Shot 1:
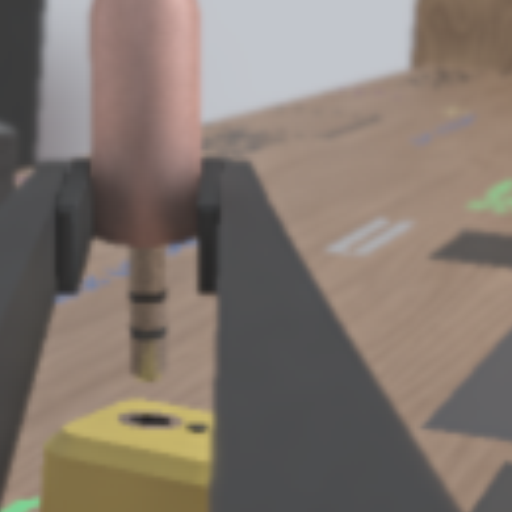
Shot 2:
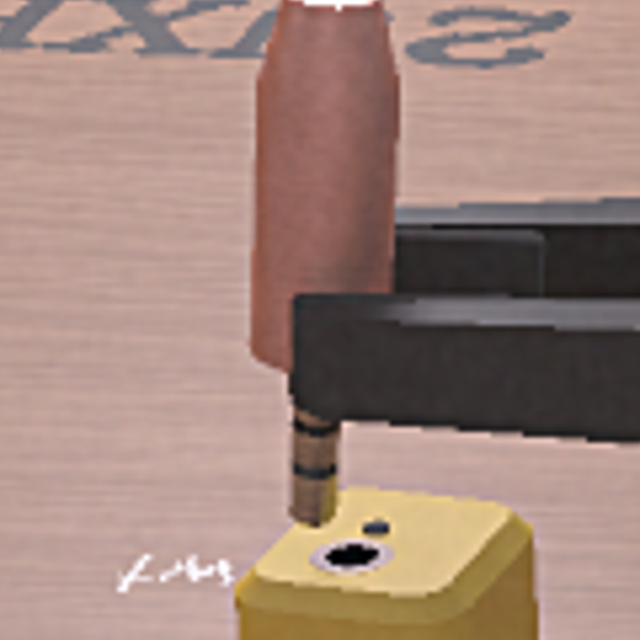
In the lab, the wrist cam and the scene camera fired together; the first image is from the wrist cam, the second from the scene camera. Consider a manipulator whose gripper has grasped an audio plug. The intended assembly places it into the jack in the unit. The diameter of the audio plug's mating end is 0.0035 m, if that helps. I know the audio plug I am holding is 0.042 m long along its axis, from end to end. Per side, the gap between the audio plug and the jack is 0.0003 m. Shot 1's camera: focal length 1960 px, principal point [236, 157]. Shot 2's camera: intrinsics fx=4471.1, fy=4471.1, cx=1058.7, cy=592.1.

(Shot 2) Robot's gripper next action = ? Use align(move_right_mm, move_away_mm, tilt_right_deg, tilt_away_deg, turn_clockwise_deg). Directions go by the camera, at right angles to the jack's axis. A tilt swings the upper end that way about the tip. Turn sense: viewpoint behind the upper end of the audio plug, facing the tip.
align(2.7, 0.6, -6, 4, 0)
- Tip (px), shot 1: [148, 377]
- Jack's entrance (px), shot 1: [150, 420]
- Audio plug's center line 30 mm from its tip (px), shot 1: [145, 62]
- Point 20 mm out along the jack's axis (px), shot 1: [164, 208]
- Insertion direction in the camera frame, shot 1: [-0.07, 0.99, 0.13]
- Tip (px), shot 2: [312, 519]
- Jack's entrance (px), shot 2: [352, 556]
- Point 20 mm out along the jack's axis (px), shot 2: [334, 305]
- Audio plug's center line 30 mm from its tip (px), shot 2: [326, 143]
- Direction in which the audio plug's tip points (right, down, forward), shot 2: [-0.11, 0.88, 0.46]
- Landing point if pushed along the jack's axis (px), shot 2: [316, 562]
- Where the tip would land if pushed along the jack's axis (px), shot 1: [146, 412]
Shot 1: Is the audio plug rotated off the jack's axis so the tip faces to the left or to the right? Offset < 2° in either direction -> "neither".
Right
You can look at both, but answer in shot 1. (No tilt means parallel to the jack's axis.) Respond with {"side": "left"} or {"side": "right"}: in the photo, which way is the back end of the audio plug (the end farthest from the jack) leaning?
{"side": "left"}
